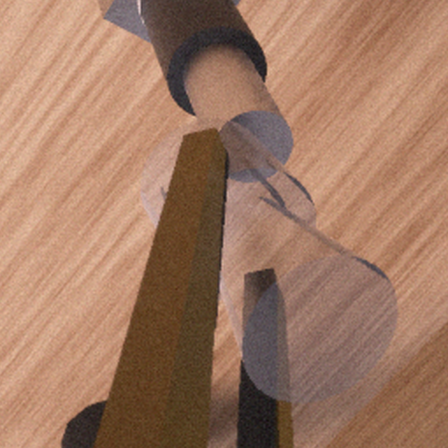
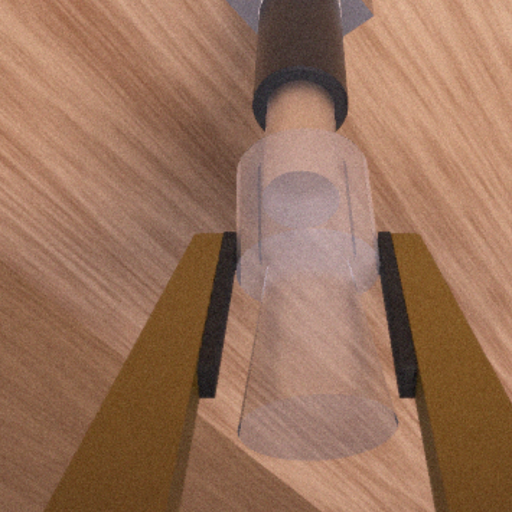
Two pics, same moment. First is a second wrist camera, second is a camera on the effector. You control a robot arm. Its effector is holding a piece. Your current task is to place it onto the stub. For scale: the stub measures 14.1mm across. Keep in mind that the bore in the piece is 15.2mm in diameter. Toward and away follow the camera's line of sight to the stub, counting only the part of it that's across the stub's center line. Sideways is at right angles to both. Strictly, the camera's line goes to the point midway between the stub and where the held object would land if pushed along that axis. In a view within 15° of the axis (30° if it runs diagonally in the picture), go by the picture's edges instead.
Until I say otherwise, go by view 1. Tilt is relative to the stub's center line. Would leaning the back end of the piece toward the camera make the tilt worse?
Yes

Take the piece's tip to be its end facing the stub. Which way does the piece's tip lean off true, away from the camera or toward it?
Away

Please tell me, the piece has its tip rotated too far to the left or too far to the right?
Too far to the left.

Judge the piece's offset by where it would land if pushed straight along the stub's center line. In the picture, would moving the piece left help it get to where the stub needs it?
No
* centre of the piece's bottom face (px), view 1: (204, 179)
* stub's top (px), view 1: (253, 147)
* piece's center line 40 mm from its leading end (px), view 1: (302, 306)
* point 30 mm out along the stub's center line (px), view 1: (302, 248)
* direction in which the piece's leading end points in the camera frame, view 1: [-0.32, -0.36, 0.88]
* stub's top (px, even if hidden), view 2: (300, 200)
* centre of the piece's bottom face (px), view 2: (302, 172)
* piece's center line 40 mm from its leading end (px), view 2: (315, 389)
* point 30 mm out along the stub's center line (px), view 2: (301, 329)
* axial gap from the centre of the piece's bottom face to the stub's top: 3.9 mm
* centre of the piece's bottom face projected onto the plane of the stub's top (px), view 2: (302, 158)
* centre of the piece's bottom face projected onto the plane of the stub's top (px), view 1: (199, 167)
